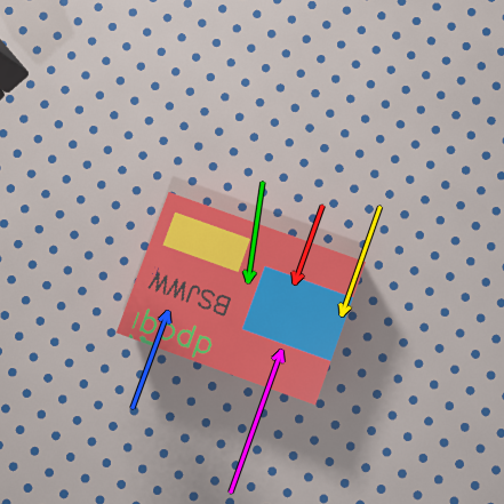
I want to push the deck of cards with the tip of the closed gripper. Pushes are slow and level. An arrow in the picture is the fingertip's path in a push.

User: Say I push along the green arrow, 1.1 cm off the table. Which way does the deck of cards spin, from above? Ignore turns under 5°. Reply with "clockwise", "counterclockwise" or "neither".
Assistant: neither
